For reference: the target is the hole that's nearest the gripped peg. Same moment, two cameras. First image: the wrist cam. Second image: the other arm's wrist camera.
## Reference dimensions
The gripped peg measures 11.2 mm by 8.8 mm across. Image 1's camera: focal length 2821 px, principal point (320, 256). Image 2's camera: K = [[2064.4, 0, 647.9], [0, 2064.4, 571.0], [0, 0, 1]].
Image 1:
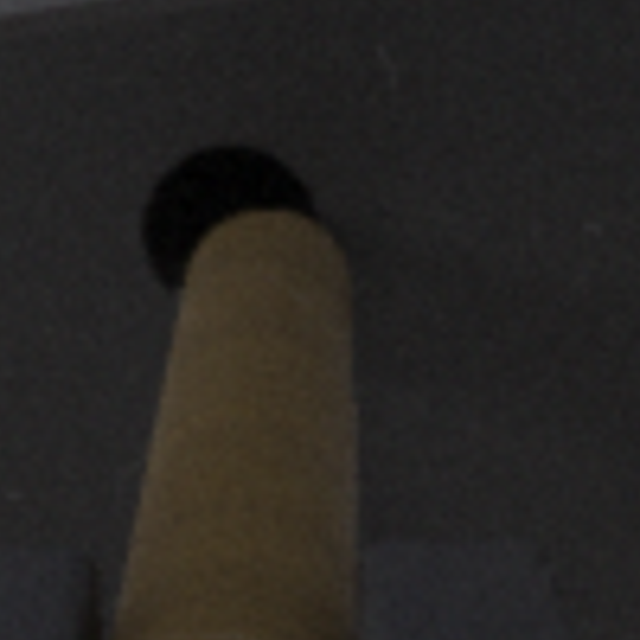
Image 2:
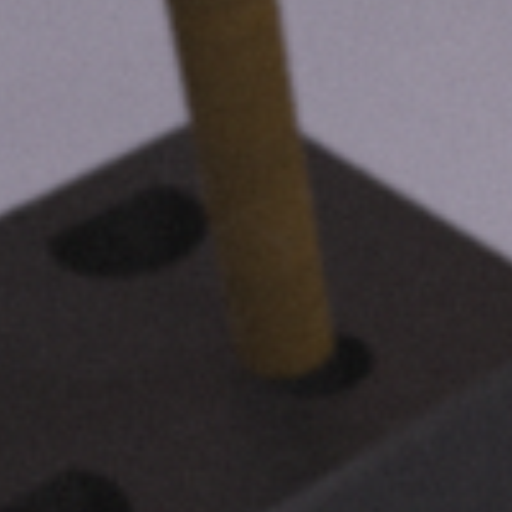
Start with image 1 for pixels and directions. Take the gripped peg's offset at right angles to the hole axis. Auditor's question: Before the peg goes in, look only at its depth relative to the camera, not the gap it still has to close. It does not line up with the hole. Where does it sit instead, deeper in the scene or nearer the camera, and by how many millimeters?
Deeper in the scene, 3.3 mm
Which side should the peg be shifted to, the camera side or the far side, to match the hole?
The camera side, 3.3 mm.
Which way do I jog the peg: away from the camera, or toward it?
toward
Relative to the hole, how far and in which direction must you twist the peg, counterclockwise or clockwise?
Twist it 9° counterclockwise.
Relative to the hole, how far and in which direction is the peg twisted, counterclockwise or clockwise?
It's twisted 9° clockwise.
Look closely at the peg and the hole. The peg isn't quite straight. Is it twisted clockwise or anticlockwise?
clockwise
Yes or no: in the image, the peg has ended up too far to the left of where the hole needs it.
No
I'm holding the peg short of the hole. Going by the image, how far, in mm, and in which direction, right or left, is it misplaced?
3.0 mm, right
